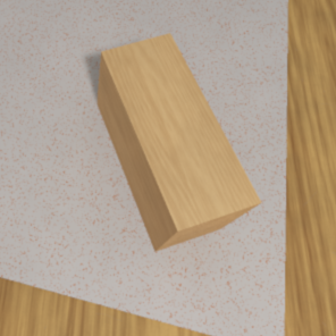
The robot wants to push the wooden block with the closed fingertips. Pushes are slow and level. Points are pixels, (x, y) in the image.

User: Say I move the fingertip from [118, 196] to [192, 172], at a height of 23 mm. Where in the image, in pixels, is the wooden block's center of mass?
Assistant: [162, 143]

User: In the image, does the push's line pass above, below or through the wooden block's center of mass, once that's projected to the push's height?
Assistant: Below it

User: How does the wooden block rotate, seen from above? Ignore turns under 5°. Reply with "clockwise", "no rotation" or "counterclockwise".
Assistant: counterclockwise
